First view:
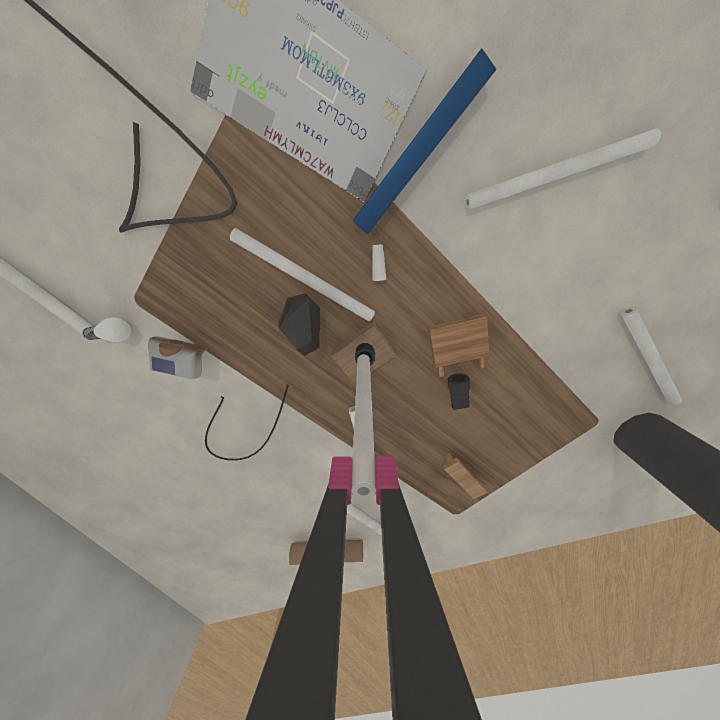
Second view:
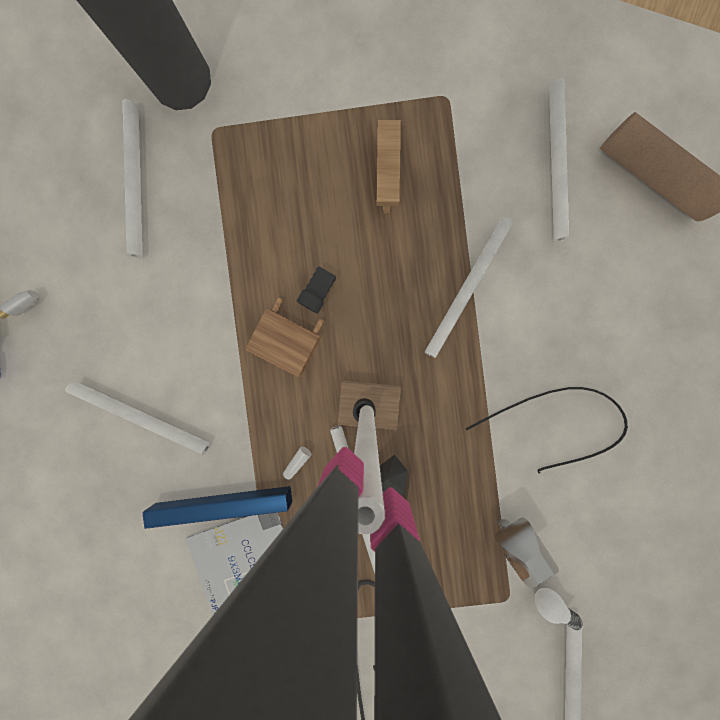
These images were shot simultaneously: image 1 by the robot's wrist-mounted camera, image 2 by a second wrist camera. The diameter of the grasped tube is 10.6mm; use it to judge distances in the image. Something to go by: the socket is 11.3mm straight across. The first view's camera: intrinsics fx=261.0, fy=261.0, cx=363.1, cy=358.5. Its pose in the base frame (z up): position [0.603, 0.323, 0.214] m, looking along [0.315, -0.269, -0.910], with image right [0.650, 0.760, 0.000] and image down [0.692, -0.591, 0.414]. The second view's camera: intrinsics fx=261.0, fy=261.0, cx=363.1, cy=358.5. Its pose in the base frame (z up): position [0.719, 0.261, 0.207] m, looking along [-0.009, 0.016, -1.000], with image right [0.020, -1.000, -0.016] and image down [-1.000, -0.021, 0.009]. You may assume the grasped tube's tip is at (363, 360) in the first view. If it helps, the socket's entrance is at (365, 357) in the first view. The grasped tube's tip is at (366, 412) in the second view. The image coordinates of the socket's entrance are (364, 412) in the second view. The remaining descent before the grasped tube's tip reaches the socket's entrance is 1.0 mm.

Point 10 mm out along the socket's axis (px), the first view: (365, 362)
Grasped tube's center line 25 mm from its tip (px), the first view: (363, 373)
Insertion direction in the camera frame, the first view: [0.00, -0.41, 0.91]
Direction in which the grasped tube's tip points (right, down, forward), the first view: [0.00, -0.41, 0.91]
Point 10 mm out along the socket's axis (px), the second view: (364, 415)
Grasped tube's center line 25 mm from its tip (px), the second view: (366, 420)
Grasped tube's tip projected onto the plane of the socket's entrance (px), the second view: (366, 412)
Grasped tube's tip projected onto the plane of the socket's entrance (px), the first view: (363, 359)

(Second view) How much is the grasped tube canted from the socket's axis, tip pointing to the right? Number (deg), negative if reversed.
0

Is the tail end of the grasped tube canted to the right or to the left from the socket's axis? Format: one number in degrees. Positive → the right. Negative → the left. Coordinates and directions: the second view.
0

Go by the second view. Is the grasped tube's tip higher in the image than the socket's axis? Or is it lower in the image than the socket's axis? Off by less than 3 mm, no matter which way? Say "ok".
ok

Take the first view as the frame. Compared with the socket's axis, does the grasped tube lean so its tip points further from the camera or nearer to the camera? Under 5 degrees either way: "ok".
ok

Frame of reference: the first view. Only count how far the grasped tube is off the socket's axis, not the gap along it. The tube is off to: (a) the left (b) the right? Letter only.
a

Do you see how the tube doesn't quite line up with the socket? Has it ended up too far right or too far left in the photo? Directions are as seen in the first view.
It's ended up too far left.
